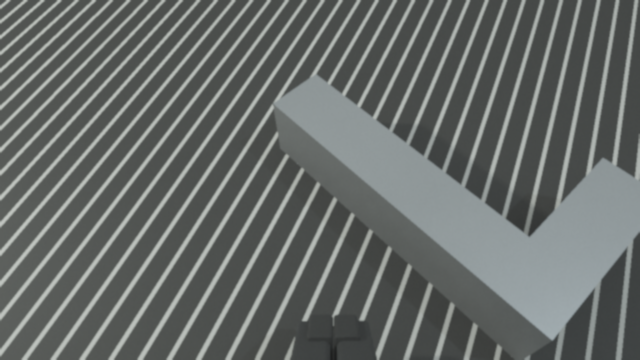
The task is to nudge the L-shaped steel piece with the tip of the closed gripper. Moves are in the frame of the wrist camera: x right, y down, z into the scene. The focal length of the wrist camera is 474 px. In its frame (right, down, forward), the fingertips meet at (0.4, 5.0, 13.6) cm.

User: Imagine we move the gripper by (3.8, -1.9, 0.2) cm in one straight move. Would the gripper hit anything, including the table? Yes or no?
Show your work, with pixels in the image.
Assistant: Path of the gripper's tip: (333, 355) to (462, 289)
Height above the table: 1.3 cm to 2.0 cm
After 3.3 cm, a finger hits the L-shaped steel piece at (469, 271).
Answer: Yes

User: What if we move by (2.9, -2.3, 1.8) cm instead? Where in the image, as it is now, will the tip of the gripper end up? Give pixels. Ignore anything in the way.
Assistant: (422, 264)

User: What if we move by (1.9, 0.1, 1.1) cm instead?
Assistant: (394, 345)

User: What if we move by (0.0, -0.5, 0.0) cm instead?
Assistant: (333, 336)

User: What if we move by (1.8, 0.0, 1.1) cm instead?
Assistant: (392, 342)
